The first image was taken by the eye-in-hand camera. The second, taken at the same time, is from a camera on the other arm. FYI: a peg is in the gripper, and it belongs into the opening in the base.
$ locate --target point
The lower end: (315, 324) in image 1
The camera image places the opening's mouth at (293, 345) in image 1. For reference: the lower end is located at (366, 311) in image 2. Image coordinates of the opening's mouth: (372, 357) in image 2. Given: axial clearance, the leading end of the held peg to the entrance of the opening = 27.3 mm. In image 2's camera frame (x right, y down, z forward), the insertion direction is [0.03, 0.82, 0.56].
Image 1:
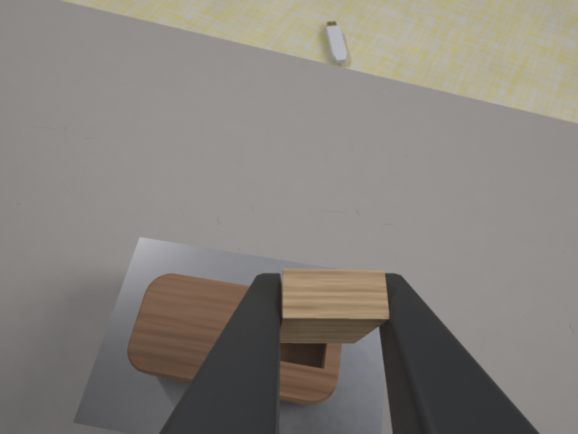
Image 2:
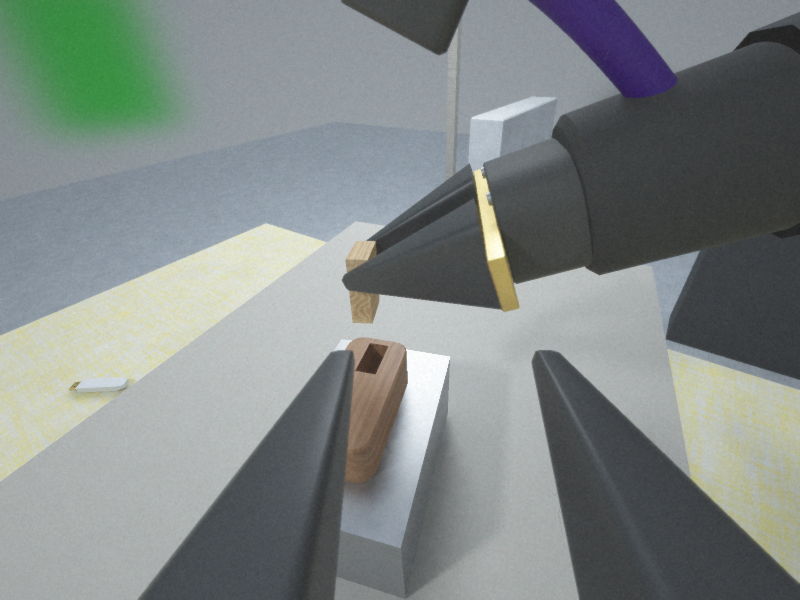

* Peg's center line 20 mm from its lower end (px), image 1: (325, 309)
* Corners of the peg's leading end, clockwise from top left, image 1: (278, 306), (352, 307), (354, 343), (277, 342)
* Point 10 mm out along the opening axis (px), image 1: (293, 340)
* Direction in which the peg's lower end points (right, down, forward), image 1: [-0.05, 0.43, 0.90]
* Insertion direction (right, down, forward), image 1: [0.00, 0.44, 0.90]
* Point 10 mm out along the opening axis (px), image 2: (370, 344)
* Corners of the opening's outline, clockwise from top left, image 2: (369, 342), (388, 345), (375, 374), (355, 370)
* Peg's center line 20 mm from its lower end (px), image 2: (363, 277)
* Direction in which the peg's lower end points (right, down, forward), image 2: [0.02, 0.85, 0.52]
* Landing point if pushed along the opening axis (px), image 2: (371, 350)
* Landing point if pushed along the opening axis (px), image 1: (311, 340)
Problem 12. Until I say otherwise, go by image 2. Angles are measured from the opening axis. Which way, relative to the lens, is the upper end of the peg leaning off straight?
Away from the lens
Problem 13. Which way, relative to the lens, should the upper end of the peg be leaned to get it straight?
Toward the lens
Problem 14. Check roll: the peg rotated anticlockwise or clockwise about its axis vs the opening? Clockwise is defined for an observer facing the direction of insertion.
Anticlockwise
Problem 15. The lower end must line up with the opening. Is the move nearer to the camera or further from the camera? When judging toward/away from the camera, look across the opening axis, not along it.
Nearer
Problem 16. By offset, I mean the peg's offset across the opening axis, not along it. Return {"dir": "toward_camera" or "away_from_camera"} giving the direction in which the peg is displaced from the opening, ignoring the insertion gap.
{"dir": "away_from_camera"}
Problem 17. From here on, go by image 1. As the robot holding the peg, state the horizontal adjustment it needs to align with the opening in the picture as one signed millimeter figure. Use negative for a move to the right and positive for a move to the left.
+6.2 mm
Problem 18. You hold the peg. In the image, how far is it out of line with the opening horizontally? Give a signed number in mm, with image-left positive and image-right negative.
-6.2 mm
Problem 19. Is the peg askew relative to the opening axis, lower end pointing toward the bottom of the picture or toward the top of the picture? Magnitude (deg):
Up, 1°
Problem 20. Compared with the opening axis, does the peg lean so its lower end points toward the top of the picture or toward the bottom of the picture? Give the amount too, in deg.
Up, 1°
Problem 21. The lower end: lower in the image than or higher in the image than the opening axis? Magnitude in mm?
Higher, 1.8 mm
